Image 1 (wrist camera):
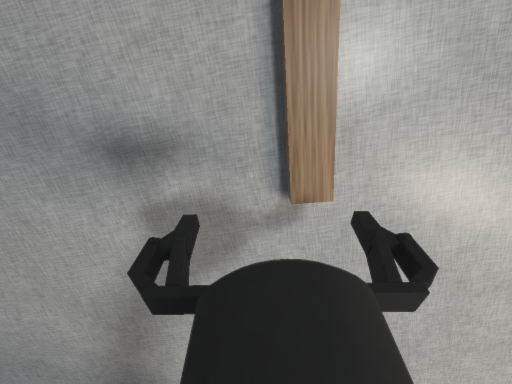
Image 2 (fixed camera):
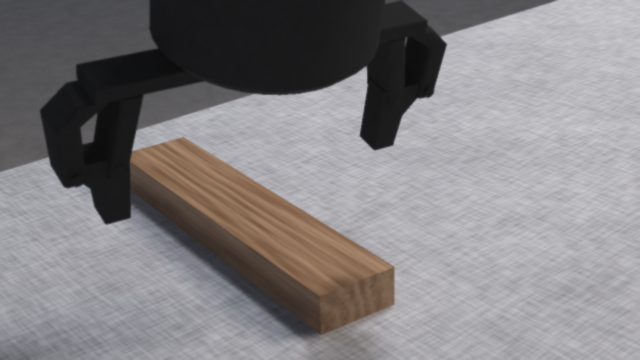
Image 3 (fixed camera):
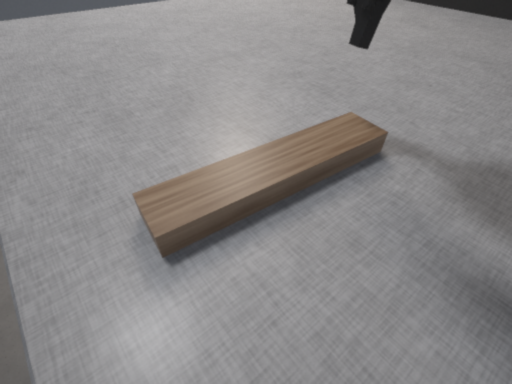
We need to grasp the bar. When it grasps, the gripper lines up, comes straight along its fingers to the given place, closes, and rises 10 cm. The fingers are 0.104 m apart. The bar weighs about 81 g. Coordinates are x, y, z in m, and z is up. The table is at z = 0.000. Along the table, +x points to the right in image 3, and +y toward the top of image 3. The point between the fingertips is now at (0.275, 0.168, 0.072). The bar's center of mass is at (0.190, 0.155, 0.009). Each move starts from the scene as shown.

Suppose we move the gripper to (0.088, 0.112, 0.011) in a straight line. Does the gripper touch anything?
No

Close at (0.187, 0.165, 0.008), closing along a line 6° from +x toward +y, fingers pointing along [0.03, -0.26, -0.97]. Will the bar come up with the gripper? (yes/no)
no

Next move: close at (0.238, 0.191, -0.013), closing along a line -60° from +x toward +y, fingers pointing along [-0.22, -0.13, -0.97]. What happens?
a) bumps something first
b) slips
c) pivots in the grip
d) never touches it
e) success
a

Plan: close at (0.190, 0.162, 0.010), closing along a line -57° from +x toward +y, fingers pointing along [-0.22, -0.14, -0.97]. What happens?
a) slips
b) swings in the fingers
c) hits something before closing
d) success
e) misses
d

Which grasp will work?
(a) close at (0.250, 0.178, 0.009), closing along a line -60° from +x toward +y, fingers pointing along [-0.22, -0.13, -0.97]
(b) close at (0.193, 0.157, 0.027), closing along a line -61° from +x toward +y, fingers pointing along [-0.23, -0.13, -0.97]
(a)

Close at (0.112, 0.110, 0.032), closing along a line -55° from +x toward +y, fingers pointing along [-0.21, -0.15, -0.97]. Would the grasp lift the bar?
No

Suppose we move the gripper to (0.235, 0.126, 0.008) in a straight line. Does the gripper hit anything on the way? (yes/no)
yes

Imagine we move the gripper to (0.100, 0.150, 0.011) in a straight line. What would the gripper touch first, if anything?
The bar
